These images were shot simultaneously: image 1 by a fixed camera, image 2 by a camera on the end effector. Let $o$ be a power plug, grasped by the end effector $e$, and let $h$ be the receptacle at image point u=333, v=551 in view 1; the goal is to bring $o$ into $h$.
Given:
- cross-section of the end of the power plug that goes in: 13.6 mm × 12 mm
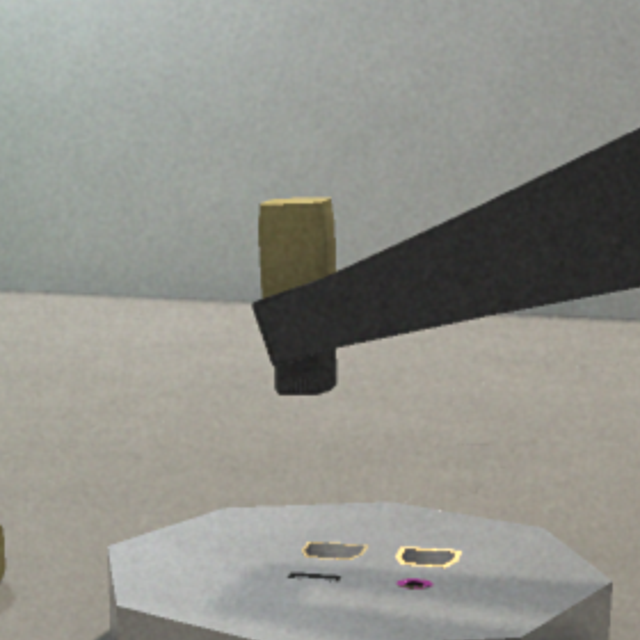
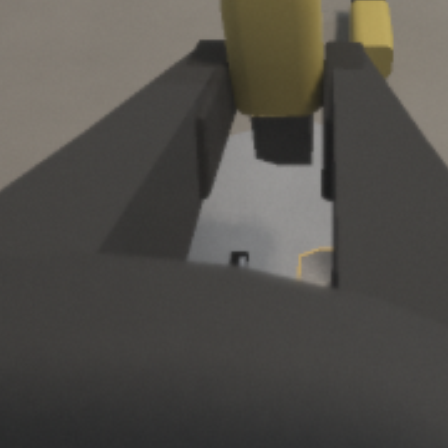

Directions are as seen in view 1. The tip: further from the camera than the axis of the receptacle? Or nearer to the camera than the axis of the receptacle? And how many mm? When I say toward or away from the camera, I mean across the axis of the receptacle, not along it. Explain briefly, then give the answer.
View 1: tip at (304, 389), receptacle at (333, 551)
View 2: tip at (285, 143), receptacle at (325, 274)
Let g be the gap along the axis, d the offset away from view 1's camera, and s the offset to the right in view 1
s ≈ -7.3 mm
In view 1 it looks 37.7 mm out along the axis: 0.96 g + 0.28 d = 37.7
In view 2 it looks -9.3 mm across the axis (right is positive): 0.98 d + 0.21 s = -9.3
Solving: g = 41.6 mm, d = -7.9 mm
=> nearer, 7.9 mm
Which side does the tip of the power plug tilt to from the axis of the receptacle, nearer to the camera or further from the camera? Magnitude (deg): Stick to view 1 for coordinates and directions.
further, 2 degrees
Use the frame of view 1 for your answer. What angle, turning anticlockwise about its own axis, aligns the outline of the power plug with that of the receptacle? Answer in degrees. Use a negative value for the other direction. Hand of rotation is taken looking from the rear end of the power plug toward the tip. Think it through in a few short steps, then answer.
Across its tip, its midline runs from (276, 389) to (332, 389)
Matched to the receptacle, that would run from (276, 389) to (332, 389)
So it's rolled about 0°
=> 0
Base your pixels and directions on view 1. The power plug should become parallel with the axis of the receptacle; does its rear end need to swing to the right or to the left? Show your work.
Tip at (304, 389)
30 mm back along its center line: (298, 260)
If it were straight, that would be at (305, 260)
The difference has a component of 6.6 px to the left
At about 4.37 px/mm, that's 6.6 / 4.37 = 1.5 mm
Its rear end leans asin(1.5 / 30) = 3° that way, so its tip points to the right
=> right
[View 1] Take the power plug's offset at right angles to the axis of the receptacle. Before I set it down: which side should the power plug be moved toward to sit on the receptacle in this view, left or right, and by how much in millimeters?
Right, 7.3 millimeters
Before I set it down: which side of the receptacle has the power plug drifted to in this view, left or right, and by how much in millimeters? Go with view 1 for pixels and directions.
Left, 7.3 millimeters
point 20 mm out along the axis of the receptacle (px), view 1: (334, 472)
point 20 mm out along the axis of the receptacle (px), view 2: (326, 225)
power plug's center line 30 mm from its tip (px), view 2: (274, 29)
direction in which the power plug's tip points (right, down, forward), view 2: [0.03, 0.78, 0.63]
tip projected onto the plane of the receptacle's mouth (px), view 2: (289, 254)
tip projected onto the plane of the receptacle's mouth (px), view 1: (303, 559)
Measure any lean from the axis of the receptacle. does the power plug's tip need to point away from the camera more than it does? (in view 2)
yes
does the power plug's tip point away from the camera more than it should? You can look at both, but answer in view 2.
no
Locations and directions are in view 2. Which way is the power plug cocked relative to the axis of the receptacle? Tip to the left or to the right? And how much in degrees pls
right, 2 degrees
